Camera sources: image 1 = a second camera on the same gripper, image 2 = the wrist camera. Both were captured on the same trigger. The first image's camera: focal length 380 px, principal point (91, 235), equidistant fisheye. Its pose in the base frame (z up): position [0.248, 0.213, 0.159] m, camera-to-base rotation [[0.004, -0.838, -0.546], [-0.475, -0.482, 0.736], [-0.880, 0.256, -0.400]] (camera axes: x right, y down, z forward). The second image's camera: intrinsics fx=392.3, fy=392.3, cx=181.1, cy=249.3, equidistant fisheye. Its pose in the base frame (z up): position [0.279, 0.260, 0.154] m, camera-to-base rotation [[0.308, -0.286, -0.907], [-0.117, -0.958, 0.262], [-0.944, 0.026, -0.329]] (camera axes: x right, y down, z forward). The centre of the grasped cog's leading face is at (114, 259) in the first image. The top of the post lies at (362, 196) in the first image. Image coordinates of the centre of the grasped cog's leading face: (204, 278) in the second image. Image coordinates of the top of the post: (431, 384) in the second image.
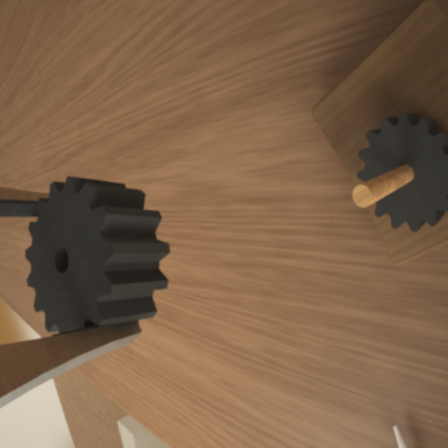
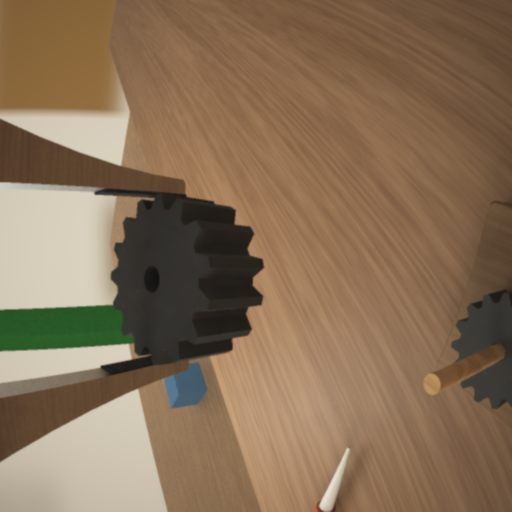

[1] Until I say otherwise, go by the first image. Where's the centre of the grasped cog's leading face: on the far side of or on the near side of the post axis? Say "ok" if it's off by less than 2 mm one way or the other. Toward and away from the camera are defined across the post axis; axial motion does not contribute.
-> Far side
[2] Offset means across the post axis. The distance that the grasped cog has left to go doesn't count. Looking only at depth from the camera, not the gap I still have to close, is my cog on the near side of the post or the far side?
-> It's on the far side.
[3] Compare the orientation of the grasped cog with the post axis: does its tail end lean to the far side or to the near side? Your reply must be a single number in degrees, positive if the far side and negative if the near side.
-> -15
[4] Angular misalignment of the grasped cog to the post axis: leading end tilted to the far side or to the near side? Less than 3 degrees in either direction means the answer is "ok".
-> Far side
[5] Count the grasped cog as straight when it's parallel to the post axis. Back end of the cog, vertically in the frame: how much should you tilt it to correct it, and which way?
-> 13°, down
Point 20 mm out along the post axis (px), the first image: (325, 213)
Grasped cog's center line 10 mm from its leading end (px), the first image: (82, 259)
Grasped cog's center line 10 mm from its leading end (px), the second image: (172, 279)
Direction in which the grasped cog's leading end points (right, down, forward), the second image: [0.78, 0.04, 0.62]
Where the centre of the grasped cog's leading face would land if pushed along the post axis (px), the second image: (347, 269)
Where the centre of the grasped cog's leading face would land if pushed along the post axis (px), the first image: (240, 216)
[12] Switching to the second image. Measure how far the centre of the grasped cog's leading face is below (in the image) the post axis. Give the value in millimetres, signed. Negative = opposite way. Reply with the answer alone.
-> -37
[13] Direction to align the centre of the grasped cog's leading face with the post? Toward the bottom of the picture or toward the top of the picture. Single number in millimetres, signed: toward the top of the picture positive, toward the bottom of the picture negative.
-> -37
